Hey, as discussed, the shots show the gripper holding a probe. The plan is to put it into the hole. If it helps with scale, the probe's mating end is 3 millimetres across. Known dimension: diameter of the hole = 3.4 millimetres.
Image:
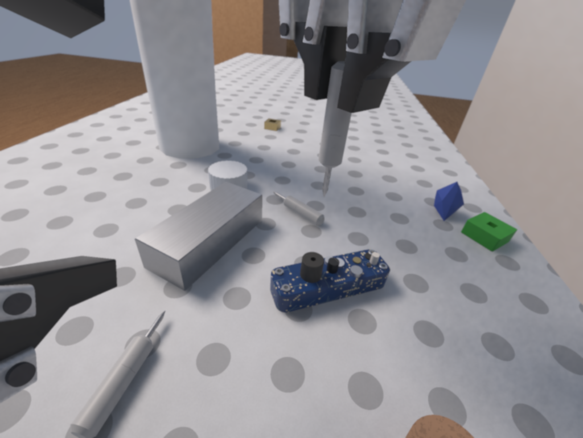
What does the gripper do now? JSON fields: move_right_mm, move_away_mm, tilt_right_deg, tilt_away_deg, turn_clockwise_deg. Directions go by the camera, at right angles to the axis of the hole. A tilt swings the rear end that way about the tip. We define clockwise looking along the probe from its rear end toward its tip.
{"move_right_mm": -0.1, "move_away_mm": 0.1, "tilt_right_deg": 0, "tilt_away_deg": 0, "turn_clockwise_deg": 0}
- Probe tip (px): (323, 196)
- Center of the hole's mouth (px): (313, 259)
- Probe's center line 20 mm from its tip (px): (330, 161)
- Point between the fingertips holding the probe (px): (340, 101)
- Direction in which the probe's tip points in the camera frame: [-0.08, 0.80, 0.59]
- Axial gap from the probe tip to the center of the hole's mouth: 44.8 mm
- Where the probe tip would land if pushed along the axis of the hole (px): (313, 259)
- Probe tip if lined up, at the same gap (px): (323, 196)
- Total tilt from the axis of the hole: 0.1 degrees
